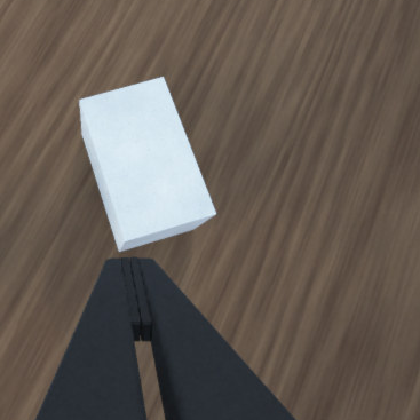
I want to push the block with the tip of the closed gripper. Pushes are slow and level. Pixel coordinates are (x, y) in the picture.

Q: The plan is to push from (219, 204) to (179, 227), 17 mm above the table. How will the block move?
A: It slides, and turns clockwise by about 20° (seen from above).

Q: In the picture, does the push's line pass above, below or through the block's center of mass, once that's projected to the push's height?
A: Below it

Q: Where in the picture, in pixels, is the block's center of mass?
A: (140, 168)

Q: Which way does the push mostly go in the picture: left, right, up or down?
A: left
